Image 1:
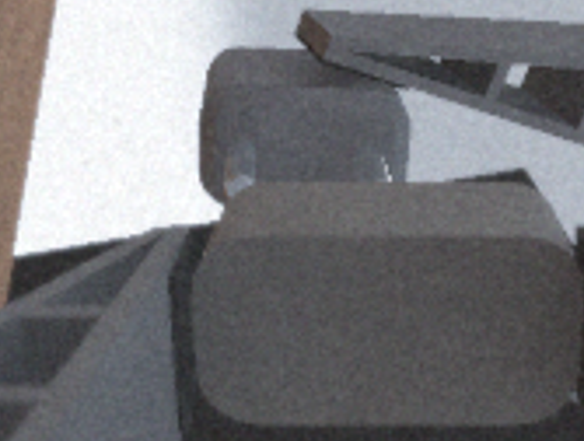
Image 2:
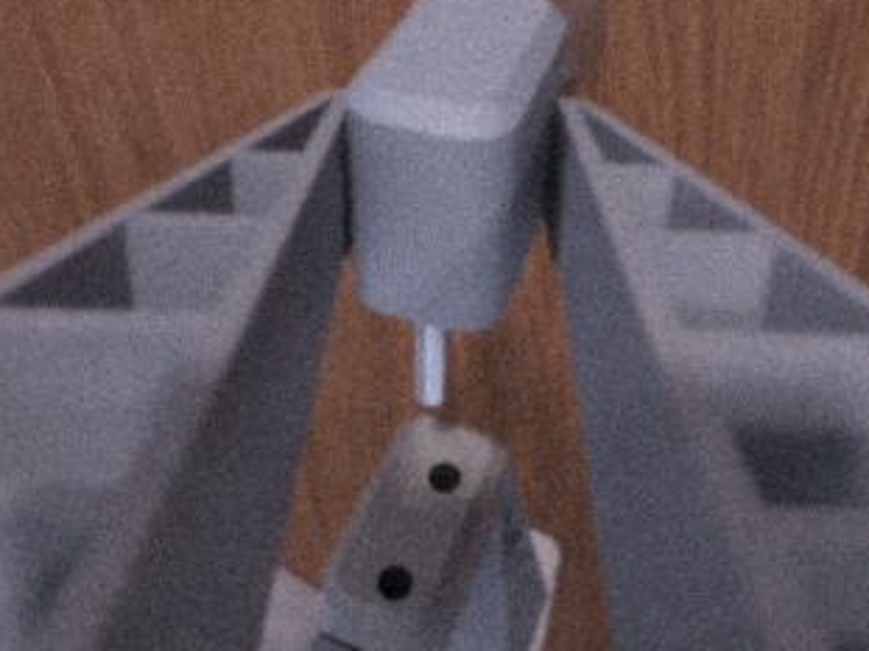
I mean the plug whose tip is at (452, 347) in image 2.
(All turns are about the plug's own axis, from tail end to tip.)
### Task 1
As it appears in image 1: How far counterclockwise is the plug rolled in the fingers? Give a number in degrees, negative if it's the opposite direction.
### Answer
17.4

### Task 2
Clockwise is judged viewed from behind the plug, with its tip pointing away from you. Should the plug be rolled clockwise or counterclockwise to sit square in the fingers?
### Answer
Counterclockwise

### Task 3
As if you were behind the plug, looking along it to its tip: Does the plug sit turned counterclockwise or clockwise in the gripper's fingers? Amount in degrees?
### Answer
Clockwise, 17.4 degrees

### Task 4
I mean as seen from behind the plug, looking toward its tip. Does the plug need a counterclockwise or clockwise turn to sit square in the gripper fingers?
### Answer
Counterclockwise
